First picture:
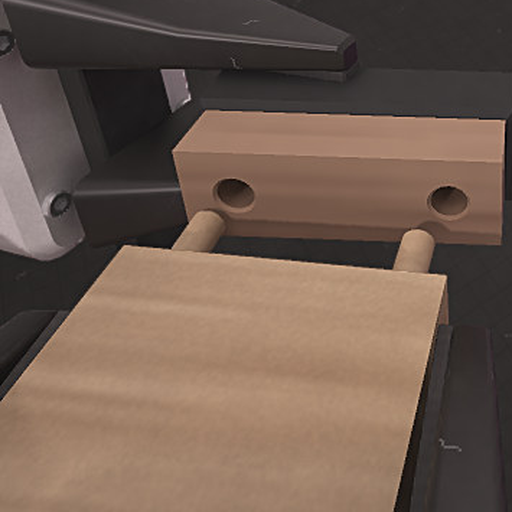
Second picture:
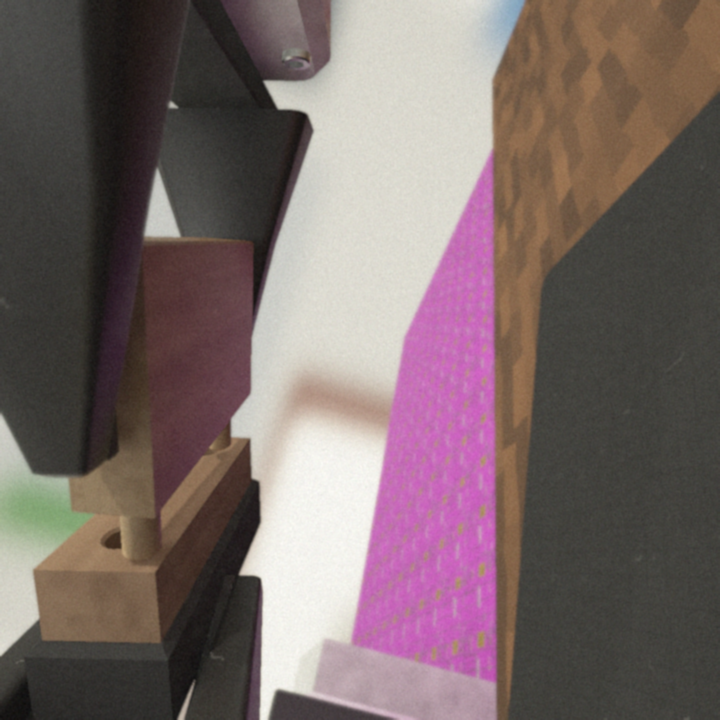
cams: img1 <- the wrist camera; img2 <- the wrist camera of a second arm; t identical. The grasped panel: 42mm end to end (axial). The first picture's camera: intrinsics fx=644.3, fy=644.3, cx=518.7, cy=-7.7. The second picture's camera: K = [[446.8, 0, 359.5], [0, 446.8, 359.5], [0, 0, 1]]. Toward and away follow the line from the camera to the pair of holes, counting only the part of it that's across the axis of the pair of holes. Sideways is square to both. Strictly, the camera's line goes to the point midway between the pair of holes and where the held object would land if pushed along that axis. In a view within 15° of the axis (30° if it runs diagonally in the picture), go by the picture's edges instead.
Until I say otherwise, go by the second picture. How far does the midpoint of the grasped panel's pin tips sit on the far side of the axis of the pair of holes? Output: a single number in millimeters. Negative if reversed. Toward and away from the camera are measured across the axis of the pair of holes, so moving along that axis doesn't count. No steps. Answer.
-5.6
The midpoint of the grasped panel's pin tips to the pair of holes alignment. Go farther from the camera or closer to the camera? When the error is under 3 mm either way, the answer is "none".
Farther
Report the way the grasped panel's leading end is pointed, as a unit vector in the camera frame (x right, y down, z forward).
[-0.08, 0.96, 0.26]
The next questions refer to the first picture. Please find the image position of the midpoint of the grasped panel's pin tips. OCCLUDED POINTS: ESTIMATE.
[314, 229]
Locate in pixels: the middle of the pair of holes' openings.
[341, 199]
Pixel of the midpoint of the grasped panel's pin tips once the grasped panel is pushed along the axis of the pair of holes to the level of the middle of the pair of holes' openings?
[317, 222]
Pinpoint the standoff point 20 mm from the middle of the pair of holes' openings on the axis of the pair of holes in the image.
[296, 313]
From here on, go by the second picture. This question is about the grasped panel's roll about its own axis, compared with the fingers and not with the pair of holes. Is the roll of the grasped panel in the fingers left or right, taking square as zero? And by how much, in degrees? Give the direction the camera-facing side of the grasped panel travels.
Right, 0.1°
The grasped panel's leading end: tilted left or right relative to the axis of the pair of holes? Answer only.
Left
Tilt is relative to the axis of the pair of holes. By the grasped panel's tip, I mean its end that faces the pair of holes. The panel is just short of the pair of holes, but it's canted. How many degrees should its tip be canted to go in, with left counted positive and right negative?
-1.8°
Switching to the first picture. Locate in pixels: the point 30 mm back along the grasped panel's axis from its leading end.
[212, 441]
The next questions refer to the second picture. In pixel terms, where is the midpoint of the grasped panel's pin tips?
[188, 488]
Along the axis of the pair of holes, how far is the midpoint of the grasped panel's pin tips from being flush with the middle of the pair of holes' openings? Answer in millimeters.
1.4 mm
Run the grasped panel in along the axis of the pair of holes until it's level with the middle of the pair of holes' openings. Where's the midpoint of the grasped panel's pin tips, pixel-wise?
[189, 495]
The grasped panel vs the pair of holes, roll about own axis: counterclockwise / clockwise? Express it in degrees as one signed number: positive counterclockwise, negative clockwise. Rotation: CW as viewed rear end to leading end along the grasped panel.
0.0
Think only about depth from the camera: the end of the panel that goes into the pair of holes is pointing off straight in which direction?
Away from the camera
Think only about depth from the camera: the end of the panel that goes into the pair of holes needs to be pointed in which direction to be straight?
Toward the camera
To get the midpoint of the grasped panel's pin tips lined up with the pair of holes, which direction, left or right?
Left
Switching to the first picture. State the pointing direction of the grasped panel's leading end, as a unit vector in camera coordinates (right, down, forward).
[0.09, -0.46, 0.88]
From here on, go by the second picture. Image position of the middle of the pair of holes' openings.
[173, 484]
